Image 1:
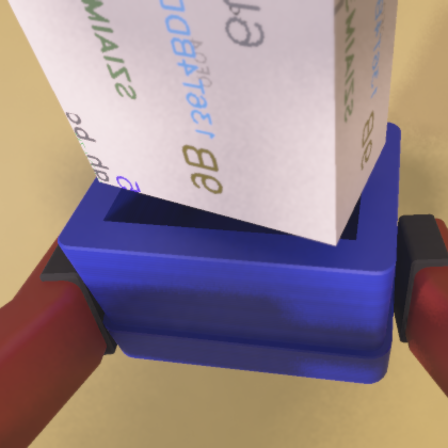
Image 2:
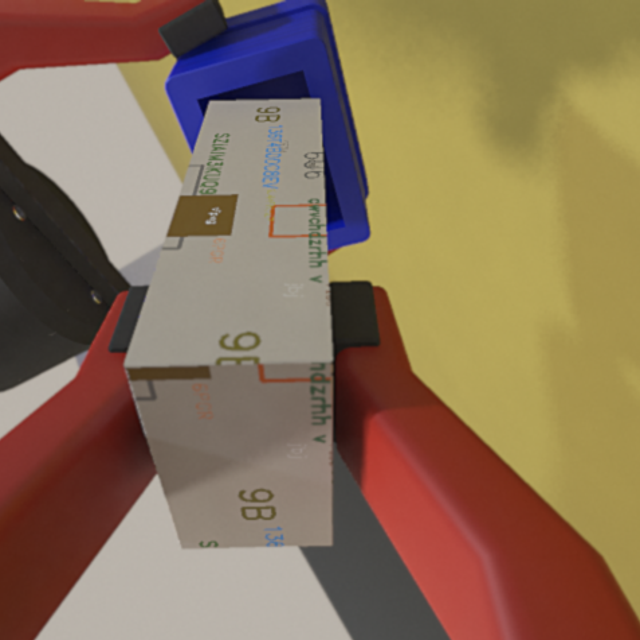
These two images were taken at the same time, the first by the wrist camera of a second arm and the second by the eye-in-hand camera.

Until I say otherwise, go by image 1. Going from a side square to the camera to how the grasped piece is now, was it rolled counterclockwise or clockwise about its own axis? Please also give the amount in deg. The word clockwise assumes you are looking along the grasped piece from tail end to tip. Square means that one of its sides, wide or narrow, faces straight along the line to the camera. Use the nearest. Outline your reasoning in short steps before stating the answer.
Across its tip, its midline runs from (142, 138) to (362, 190)
Square to the camera, that would run from (120, 183) to (364, 143)
So it's rolled about 34° clockwise
So: Clockwise, 34 degrees
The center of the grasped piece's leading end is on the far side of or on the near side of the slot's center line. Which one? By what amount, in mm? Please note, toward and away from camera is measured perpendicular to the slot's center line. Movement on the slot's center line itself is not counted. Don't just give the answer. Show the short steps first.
Image 1: tip at (245, 162), slot at (243, 177)
Image 2: tip at (271, 183), slot at (276, 167)
Let g be the gap along the axis, d the offset away from image 1's camera, and s the offset to the right in image 1
s ≈ 0.8 mm
In image 1 it looks 2.5 mm out along the axis: 0.76 g + 0.64 d = 2.5
In image 2 it looks 4.1 mm out along the axis: 0.44 g - 0.6 d + 0.67 s = 4.1
Solving: g = 5.1 mm, d = -2.2 mm
So: Near side, 2.2 mm
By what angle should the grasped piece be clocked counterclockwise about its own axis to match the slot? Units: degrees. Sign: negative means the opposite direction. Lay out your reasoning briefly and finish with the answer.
Across its tip, its midline runs from (142, 138) to (362, 190)
Matched to the slot, that would run from (129, 156) to (368, 170)
So it's rolled about 14° clockwise
So: 14
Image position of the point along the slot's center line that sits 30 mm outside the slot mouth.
(211, 14)
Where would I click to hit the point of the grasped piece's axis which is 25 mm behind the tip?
(218, 19)
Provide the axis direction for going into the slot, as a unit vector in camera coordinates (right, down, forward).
[0.04, 0.64, 0.77]
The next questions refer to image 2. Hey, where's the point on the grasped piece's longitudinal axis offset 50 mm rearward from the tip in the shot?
(260, 303)
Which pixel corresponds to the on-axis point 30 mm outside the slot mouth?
(271, 227)
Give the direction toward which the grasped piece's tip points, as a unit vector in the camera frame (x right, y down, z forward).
[-0.02, -0.65, 0.76]
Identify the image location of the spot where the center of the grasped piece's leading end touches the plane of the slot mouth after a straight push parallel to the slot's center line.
(272, 174)
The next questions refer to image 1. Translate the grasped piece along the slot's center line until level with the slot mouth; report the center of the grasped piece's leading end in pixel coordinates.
(249, 184)
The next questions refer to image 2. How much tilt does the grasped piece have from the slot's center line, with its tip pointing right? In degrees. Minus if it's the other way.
0
